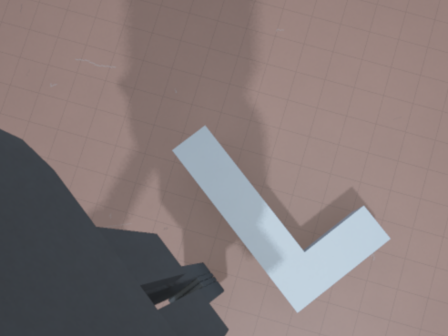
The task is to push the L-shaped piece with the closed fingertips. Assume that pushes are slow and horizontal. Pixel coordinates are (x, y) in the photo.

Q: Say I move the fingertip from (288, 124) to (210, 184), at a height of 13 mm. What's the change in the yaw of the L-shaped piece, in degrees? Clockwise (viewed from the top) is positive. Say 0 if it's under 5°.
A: -23
